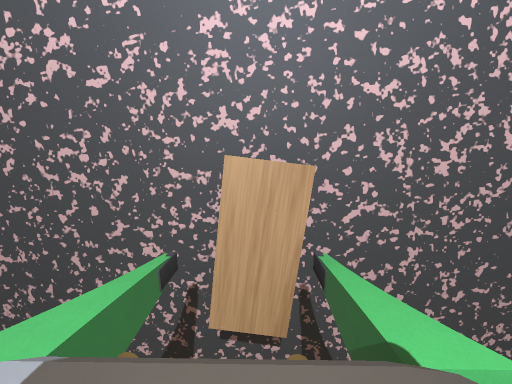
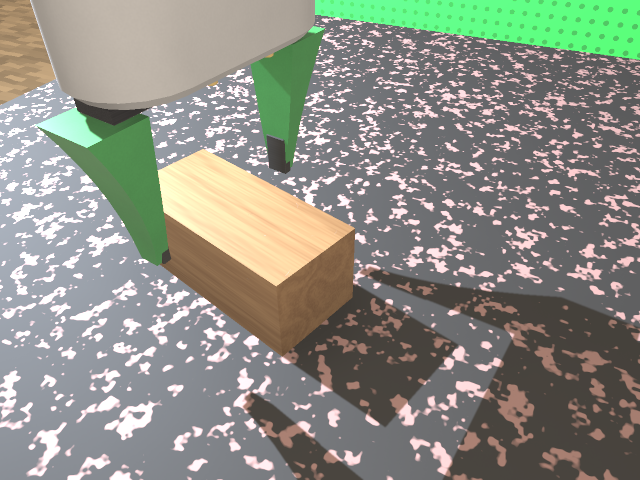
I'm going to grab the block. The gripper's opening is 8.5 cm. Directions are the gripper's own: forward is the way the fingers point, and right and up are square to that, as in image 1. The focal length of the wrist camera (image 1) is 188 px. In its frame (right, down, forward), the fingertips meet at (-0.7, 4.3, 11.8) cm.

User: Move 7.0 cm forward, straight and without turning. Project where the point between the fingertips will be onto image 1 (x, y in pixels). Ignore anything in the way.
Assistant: (250, 223)

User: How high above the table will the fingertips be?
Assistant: -1.7 cm

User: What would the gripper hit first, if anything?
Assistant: The table

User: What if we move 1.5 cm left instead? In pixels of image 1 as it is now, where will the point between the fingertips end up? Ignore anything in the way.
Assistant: (221, 260)

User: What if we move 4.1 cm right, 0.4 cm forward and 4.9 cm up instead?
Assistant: (312, 181)

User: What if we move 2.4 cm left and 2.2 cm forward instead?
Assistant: (214, 245)

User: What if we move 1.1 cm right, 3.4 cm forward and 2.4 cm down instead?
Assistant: (262, 266)

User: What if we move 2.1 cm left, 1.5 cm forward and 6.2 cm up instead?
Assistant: (212, 160)

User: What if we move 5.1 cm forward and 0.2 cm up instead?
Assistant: (249, 227)

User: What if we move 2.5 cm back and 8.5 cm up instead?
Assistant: (235, 104)
